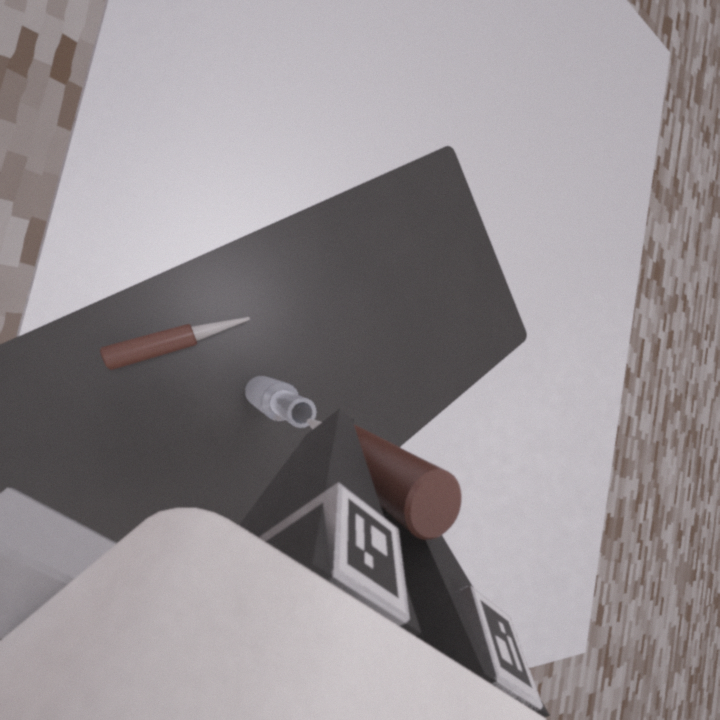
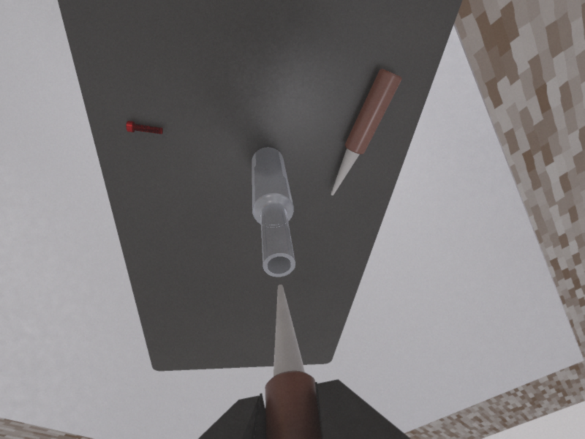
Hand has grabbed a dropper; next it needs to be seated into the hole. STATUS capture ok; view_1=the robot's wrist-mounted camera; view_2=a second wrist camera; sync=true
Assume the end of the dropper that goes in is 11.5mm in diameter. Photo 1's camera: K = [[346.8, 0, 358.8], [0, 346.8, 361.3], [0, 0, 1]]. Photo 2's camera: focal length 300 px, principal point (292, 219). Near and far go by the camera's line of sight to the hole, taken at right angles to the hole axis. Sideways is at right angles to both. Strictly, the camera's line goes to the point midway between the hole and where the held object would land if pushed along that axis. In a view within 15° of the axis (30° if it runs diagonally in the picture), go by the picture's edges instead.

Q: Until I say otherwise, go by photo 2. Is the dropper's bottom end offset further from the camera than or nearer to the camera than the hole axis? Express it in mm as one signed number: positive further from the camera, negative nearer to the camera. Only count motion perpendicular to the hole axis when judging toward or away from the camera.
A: -1.8

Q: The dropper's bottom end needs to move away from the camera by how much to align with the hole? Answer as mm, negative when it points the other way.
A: 1.8

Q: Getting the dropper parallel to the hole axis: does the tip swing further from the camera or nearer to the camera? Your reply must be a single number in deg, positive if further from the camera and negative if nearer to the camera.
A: -1
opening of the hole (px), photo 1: (302, 412)
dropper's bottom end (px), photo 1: (309, 420)
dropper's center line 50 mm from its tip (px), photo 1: (348, 447)
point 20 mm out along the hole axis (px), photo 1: (313, 419)
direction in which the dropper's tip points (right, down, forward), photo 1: [-0.43, -0.04, 0.90]
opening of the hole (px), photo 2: (279, 265)
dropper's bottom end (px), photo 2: (280, 286)
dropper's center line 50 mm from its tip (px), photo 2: (292, 403)
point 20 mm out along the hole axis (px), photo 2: (282, 296)
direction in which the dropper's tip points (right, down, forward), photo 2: [-0.11, -0.56, 0.82]
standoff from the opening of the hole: 15.3 mm
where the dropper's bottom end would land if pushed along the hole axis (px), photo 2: (277, 262)
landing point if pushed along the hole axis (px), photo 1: (300, 416)

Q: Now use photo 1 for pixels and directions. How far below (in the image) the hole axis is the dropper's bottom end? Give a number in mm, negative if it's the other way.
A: 1.9
